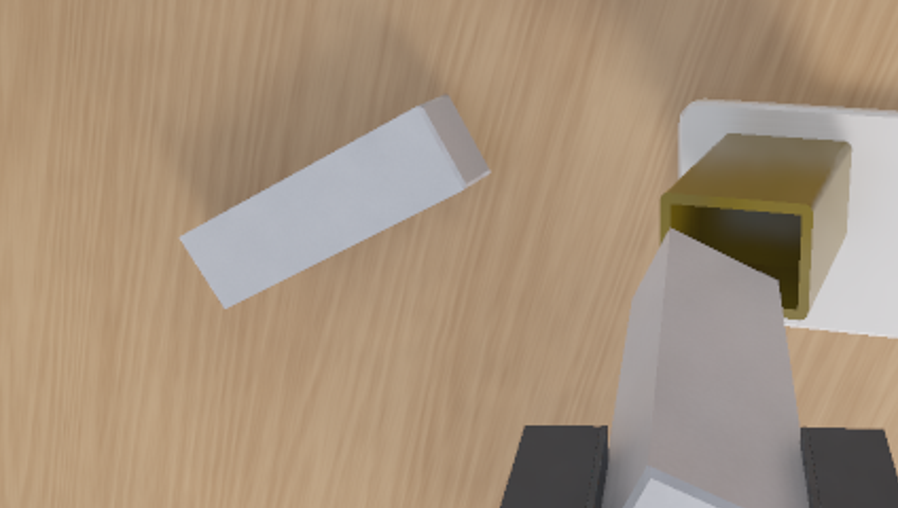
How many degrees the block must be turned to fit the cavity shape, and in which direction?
27.1° counterclockwise
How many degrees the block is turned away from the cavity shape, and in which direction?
27.1° clockwise
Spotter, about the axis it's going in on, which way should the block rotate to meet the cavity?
Counterclockwise
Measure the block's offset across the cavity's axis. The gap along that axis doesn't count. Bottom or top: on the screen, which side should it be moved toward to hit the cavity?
top
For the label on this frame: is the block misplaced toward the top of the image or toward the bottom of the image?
Bottom
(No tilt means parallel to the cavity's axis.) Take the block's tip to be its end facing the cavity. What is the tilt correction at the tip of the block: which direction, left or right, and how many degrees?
Right, 14.6°
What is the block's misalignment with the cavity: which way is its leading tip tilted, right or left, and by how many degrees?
Left, 14.6 degrees
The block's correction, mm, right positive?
2 mm
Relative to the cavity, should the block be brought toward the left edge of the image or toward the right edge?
It should be brought toward the right edge.
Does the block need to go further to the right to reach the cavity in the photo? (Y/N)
Y
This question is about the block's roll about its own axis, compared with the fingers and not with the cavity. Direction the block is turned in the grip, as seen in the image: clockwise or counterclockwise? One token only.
clockwise
